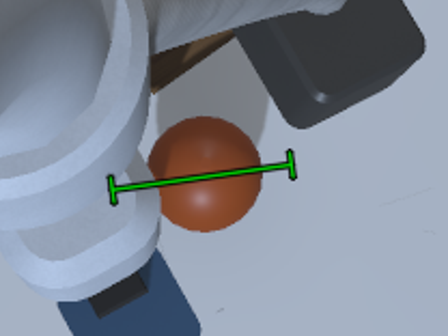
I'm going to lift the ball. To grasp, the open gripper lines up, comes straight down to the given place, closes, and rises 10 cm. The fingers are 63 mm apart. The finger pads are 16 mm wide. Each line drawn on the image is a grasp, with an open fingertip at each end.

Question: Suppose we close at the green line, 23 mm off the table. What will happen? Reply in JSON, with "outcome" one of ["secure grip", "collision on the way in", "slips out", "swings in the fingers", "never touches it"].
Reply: {"outcome": "secure grip"}
